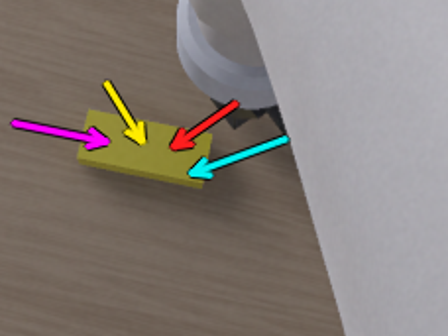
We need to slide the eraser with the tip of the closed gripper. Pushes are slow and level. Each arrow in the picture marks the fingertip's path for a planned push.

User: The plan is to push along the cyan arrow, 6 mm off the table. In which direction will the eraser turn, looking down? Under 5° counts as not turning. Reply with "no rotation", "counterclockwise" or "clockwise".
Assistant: clockwise
